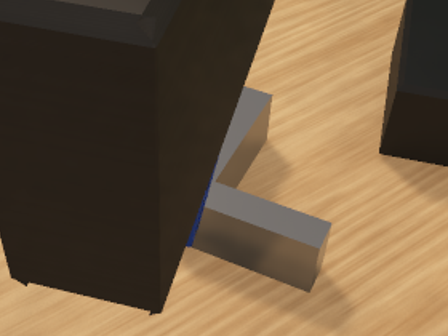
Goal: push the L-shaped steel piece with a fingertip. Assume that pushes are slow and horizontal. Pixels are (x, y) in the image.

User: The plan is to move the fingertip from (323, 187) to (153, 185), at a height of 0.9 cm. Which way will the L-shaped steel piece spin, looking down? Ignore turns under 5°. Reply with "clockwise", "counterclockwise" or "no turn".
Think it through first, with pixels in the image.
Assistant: In the image, it goes mostly left.
The center of mass is at (236, 190). Projected to the push's height, it's at (235, 200).
The push's line passes above the center of mass.
Pushing left, above the center of mass, turns it counterclockwise.
Answer: counterclockwise
